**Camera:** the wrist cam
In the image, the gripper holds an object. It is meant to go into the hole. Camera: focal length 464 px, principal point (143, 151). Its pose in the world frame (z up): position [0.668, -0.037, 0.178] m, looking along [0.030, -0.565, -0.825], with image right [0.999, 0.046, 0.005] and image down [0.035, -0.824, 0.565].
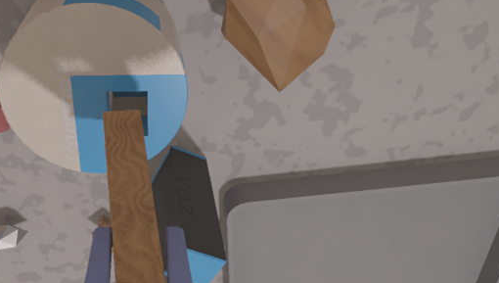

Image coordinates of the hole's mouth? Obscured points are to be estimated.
(127, 114)
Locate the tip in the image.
(121, 125)
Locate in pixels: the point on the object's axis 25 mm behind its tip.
(128, 189)
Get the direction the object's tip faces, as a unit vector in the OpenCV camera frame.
[-0.11, -0.78, 0.61]
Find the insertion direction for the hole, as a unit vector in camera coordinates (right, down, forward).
[0.00, -0.57, 0.82]
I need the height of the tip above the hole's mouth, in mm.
11
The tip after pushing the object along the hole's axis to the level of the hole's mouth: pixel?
(122, 108)
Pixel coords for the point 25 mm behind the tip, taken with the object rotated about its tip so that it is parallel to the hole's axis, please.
(118, 171)
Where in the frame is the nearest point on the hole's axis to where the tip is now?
(126, 131)
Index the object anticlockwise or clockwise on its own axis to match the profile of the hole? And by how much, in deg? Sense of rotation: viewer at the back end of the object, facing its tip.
1 degree anticlockwise
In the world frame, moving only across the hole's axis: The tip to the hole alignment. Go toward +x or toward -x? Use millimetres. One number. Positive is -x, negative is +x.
-2
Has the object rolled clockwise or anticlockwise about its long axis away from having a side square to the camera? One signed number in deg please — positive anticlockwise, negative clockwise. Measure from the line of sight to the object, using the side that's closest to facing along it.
-4
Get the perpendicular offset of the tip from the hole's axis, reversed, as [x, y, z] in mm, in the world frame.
[1.8, -2.3, 0.0]
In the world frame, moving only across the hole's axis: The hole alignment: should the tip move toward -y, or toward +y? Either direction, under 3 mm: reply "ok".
ok
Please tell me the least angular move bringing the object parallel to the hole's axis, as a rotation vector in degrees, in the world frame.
[-17, -7, 0]
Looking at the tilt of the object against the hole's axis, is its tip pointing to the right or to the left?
left
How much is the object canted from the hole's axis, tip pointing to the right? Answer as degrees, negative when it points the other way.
-8
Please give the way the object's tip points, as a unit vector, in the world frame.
[-0.12, 0.30, -0.95]
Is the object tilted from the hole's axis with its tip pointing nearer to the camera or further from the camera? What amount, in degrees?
17 degrees nearer
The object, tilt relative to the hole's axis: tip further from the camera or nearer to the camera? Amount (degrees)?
17 degrees nearer
